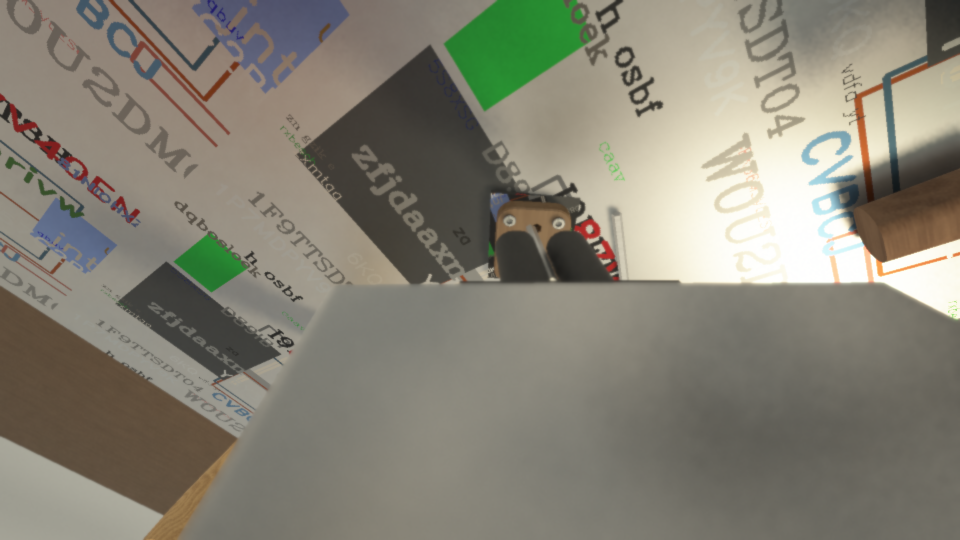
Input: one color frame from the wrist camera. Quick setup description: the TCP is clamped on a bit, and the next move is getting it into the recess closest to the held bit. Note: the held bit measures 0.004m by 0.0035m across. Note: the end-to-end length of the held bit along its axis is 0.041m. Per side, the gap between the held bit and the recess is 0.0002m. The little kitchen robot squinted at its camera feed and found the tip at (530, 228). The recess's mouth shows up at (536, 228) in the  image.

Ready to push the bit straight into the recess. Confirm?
Not yet. Tilt the bit's rear end 7.6 deg left and 7.7 deg away from the camera, pivoting on its tip. Shift the bit 2.4 mm right and 6.4 mm away from the camera. Then push it straight in.
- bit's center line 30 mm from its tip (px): (544, 265)
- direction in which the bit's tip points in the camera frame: [-0.03, -0.48, 0.88]
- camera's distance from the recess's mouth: 15.9 cm
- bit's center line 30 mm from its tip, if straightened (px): (532, 276)
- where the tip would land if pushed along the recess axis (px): (529, 215)
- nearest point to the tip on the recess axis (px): (537, 242)
